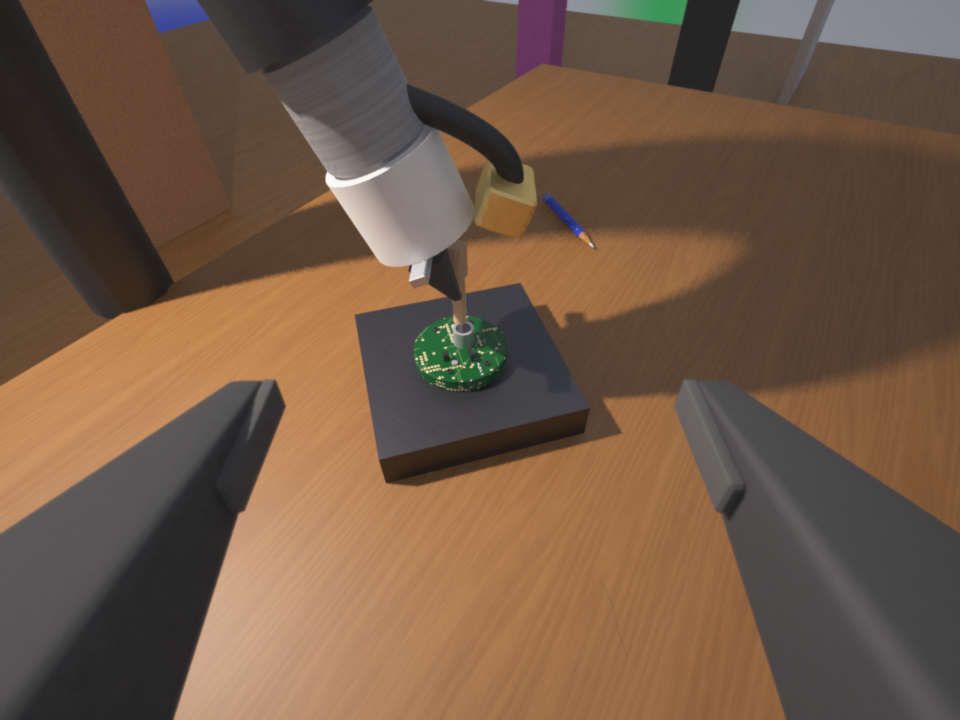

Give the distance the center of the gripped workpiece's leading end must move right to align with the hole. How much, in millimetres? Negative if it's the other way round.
1.8
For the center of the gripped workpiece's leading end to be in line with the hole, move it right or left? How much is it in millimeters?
right, 1.8 mm
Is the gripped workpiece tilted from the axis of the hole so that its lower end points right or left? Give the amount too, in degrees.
0°
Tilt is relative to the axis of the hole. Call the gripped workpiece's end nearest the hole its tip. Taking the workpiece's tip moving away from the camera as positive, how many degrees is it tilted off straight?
-5°
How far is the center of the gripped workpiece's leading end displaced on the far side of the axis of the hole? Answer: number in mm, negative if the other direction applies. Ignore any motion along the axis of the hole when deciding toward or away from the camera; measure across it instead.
4.6
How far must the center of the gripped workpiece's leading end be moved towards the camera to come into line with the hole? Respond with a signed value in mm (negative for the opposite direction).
4.6
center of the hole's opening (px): (463, 328)
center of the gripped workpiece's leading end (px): (460, 320)
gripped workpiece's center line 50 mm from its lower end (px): (457, 254)
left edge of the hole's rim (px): (455, 328)
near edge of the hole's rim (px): (463, 333)
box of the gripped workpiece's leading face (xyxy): [453, 317, 466, 324]
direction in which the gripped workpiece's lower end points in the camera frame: [0.01, 0.75, 0.66]
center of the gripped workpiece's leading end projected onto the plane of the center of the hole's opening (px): (460, 323)
